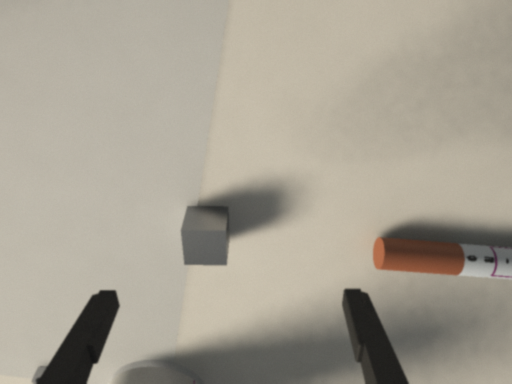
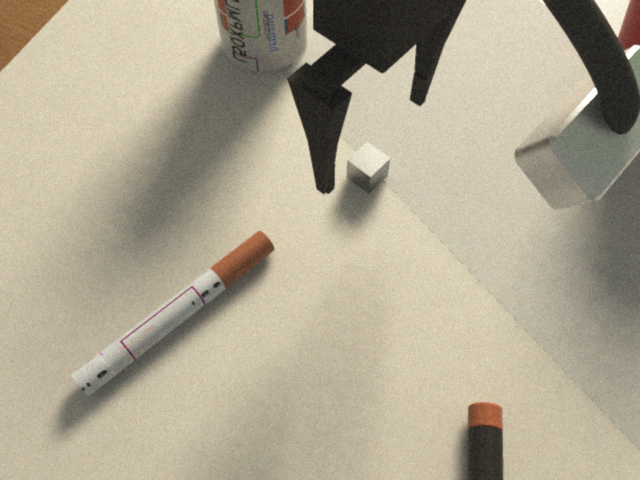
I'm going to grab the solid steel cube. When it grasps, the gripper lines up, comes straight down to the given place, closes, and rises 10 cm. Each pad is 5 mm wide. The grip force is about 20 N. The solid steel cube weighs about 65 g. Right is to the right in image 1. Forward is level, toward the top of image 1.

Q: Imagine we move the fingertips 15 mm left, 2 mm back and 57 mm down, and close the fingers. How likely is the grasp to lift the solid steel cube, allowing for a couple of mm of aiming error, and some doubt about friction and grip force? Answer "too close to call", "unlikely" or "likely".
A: likely

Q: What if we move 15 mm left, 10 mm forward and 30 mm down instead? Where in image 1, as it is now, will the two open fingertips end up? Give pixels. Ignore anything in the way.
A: [98, 226] and [294, 225]

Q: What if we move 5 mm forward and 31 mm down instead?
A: [138, 234] and [330, 232]

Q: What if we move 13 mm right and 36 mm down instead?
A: [173, 236] and [358, 235]

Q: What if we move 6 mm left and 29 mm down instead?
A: [123, 246] and [314, 245]

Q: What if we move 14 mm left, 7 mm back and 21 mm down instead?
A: [103, 272] and [297, 271]
